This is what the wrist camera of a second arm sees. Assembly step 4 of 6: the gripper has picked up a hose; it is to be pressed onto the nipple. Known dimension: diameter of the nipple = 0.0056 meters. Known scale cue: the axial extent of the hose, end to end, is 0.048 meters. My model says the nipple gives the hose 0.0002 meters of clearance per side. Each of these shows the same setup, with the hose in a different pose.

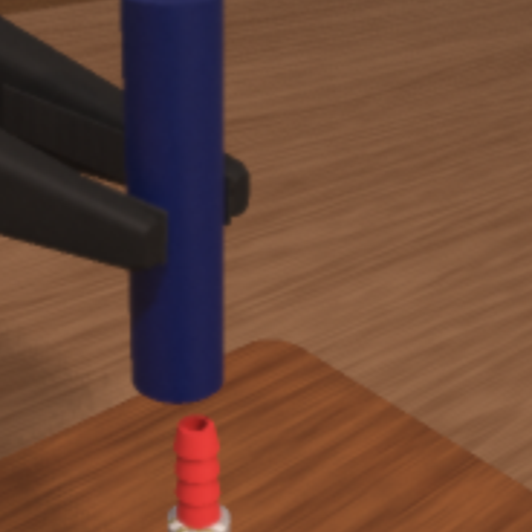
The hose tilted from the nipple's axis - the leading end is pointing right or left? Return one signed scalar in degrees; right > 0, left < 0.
-0.9
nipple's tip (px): (195, 424)

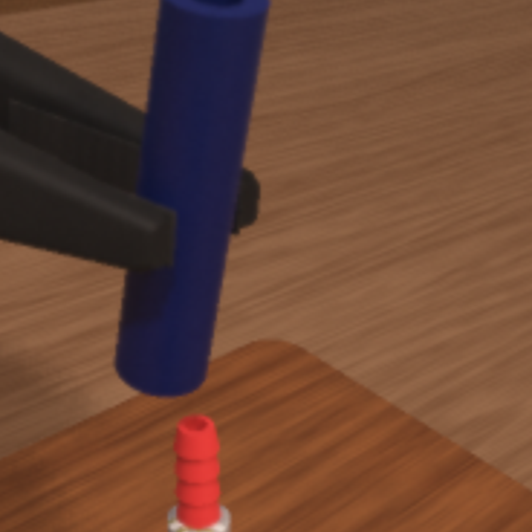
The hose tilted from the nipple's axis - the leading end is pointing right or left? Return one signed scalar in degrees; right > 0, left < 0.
-8.6
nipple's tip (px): (195, 424)

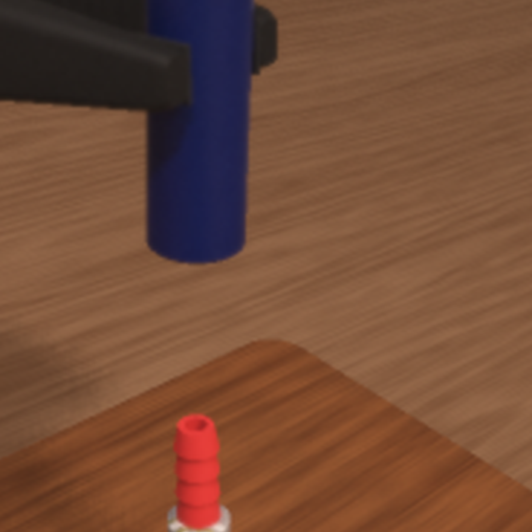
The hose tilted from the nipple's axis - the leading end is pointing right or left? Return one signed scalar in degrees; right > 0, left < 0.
-2.4
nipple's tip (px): (195, 424)

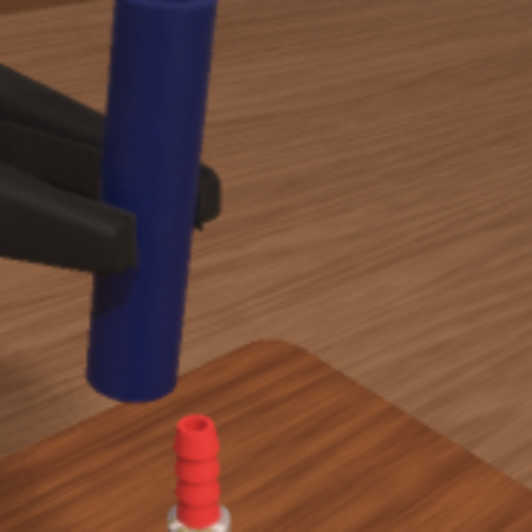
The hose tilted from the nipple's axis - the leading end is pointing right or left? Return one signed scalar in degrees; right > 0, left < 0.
-7.0
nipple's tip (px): (195, 424)

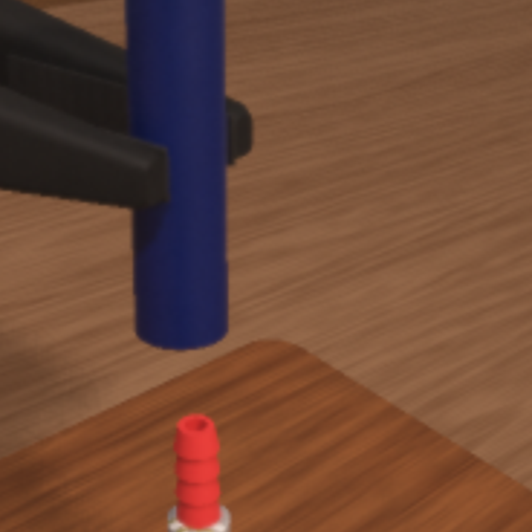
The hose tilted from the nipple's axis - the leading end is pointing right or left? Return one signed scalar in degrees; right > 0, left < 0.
-0.6
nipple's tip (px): (195, 424)

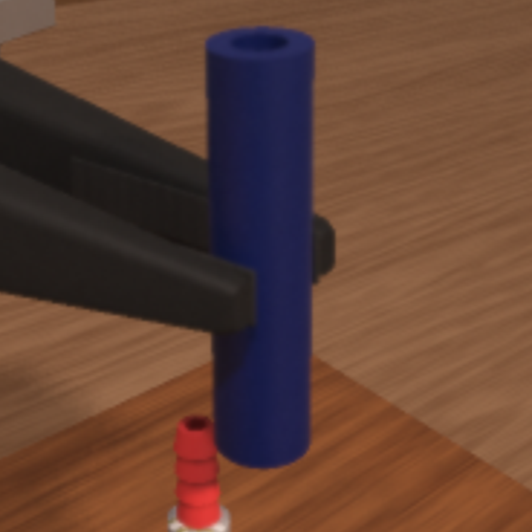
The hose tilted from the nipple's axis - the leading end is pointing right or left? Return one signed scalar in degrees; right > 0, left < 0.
0.0
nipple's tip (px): (195, 424)

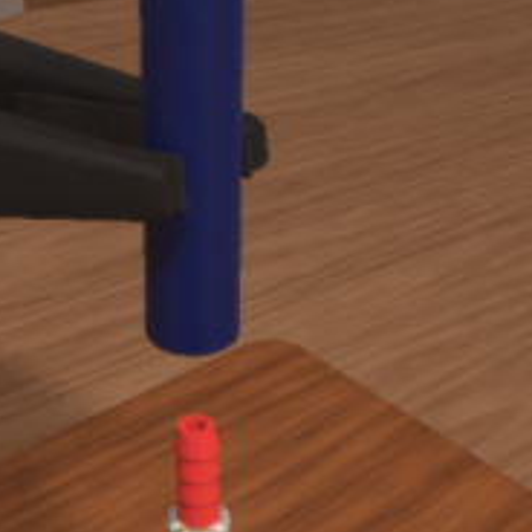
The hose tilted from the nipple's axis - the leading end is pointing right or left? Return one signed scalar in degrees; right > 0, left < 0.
-1.3
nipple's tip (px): (195, 424)

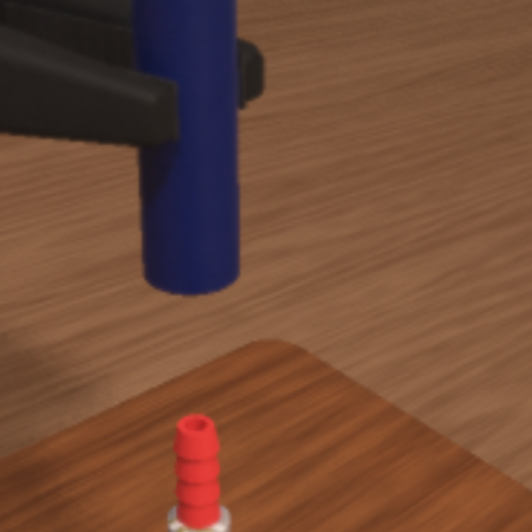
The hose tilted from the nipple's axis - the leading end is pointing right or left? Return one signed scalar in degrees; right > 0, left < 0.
0.0
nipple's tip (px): (195, 424)
